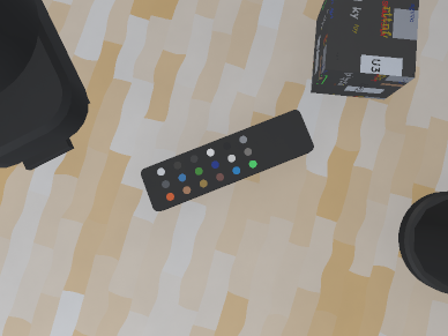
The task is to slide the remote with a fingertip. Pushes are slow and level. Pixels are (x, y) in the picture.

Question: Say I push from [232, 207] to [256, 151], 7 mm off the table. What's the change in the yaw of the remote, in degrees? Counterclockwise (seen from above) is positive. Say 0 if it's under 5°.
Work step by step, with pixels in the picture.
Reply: In the picture, it goes mostly up.
The center of mass is at [227, 160].
The push's line passes right of the center of mass.
Pushing up, right of the center of mass, turns it counterclockwise.
Answer: 16
